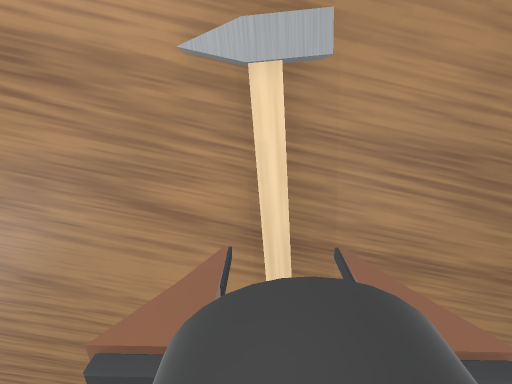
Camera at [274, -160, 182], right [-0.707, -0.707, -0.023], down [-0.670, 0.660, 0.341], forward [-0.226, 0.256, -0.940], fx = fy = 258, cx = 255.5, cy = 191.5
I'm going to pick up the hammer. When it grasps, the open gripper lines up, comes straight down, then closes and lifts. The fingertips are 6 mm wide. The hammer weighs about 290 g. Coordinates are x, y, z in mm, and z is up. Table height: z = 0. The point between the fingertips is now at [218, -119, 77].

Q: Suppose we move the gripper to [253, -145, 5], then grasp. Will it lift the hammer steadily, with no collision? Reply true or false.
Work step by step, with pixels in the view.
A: Open fingertips: [232, 138] and [303, 138]
Their height above the table: 5 mm
Way in: clear.
The fingers overlap it by 12 mm from their tips.
Width at the pads: 19 mm
Once gripped, the pads press on it head-on.
Weight: about 290 g
Center of mass: [269, 63], 45 mm horizontally from the middle of where it's gripped
The pads can hold that.
Answer: true

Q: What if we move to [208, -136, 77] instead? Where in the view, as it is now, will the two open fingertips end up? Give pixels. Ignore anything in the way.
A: [274, 243] and [378, 244]

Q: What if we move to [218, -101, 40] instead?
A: [219, 235] and [296, 236]

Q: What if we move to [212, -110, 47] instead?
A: [235, 238] and [316, 239]

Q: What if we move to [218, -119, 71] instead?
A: [233, 244] and [330, 244]
